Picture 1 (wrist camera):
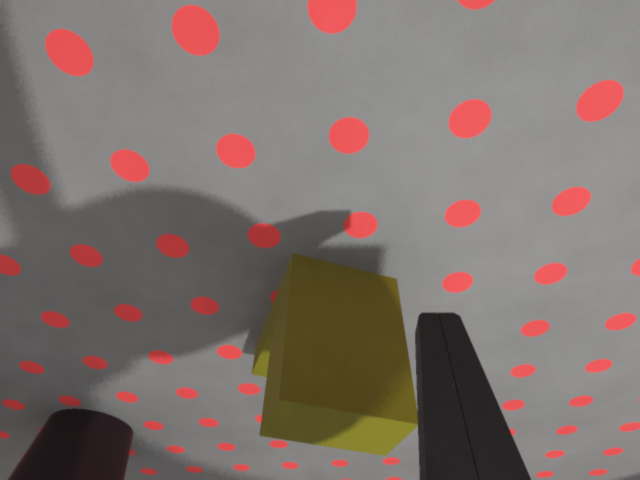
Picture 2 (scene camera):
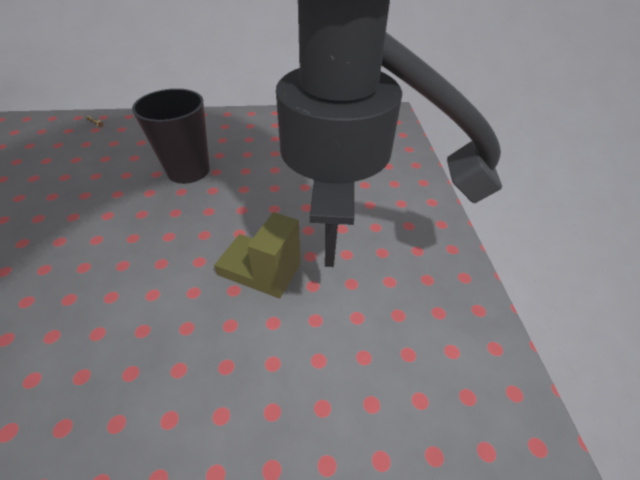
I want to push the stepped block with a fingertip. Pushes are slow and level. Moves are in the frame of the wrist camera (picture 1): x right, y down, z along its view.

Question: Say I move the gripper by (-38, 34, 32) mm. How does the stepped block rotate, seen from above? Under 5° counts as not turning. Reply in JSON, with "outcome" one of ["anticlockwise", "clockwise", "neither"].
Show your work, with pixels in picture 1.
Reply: The push goes from (435, 320) to (299, 402).
In picture 1, it goes mostly left.
The center of mass is at (327, 346). Projected to the push's height, it's at (327, 423).
The push's line passes above the center of mass.
Pushing left, above the center of mass, turns it counterclockwise.
Answer: {"outcome": "anticlockwise"}
